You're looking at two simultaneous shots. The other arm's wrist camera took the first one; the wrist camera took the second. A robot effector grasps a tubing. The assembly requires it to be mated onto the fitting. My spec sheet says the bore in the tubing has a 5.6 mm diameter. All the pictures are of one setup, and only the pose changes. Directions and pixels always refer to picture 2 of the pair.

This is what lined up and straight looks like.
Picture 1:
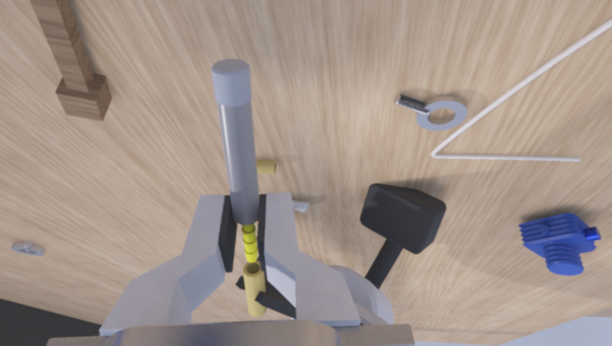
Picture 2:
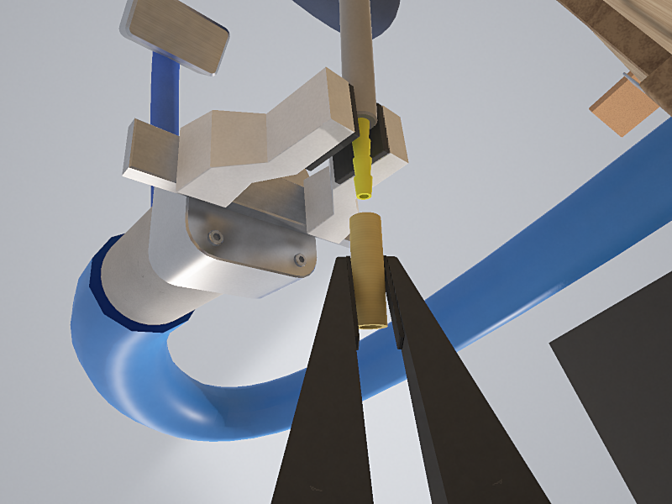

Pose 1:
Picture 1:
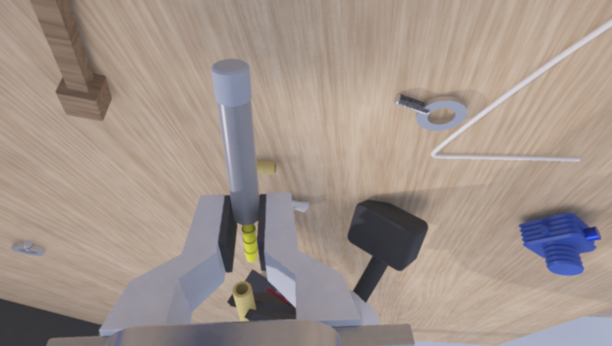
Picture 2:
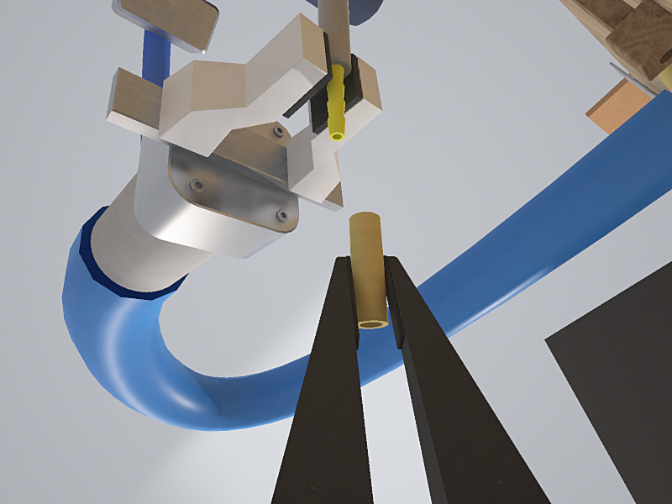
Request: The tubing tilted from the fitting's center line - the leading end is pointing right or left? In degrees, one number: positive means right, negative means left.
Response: 0

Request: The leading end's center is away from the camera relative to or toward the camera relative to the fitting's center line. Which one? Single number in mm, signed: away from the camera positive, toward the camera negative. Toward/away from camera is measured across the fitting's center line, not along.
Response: 2.6

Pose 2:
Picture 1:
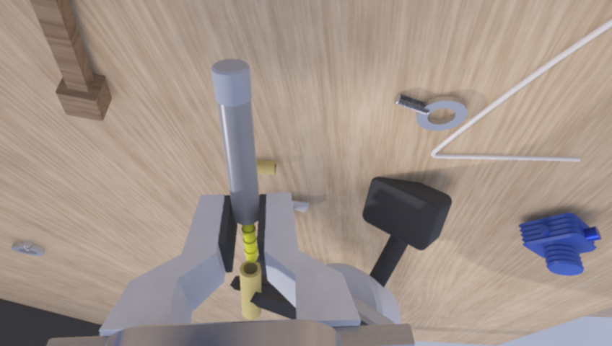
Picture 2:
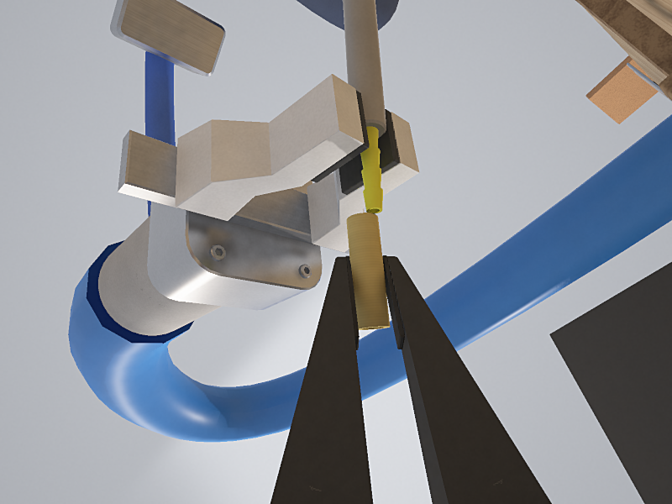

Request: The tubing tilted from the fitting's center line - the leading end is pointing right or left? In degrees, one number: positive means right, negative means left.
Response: -2

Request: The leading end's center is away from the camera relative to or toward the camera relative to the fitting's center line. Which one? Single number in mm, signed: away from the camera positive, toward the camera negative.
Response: 3.2

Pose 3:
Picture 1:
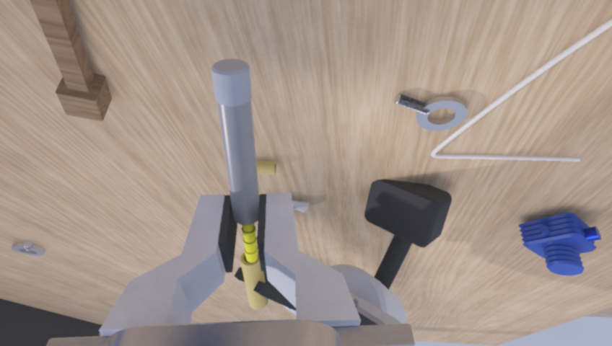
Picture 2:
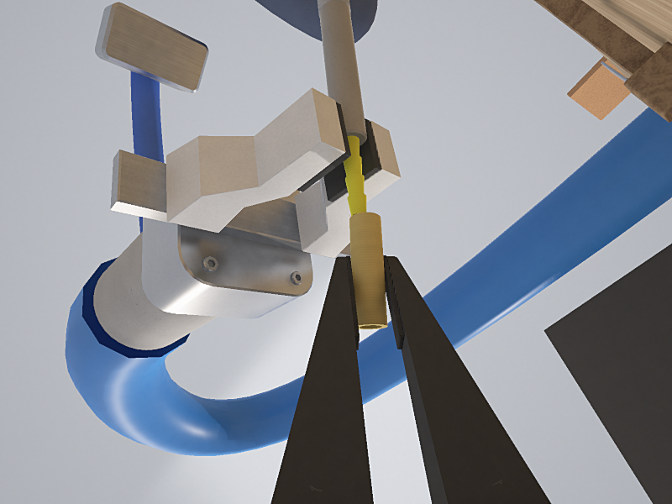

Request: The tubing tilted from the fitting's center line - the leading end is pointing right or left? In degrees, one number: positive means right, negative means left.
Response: 4

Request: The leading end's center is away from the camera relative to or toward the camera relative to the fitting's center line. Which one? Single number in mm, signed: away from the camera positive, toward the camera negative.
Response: -0.3

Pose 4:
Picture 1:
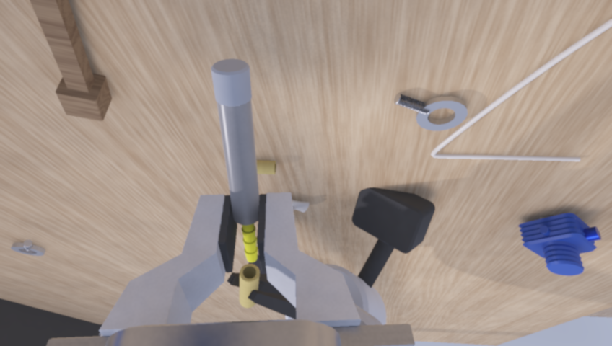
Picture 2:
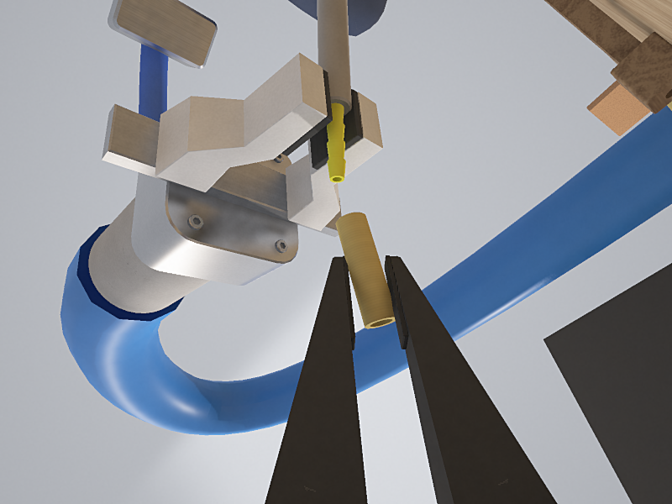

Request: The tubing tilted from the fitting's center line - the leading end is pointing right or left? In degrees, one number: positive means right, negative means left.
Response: -13

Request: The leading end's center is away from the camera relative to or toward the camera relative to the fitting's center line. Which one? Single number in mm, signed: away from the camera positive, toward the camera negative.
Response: -0.4

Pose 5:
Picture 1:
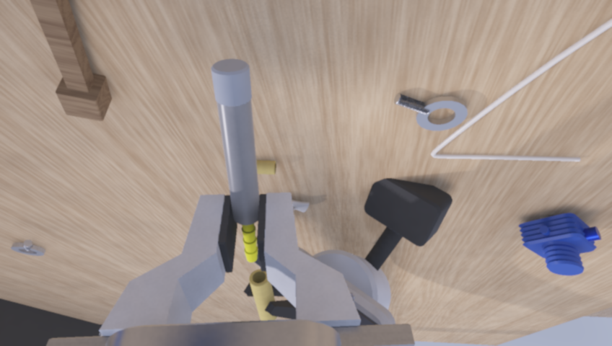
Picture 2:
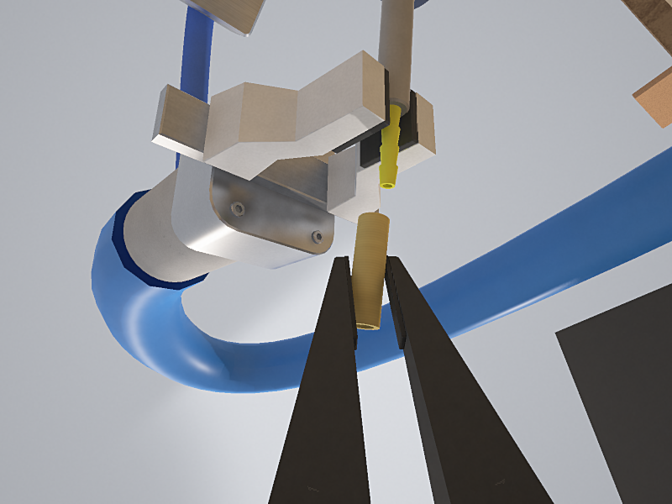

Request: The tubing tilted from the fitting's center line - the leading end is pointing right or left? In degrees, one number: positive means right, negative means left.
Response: 2

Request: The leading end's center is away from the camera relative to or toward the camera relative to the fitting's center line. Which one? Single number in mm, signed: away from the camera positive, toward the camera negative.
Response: -0.4
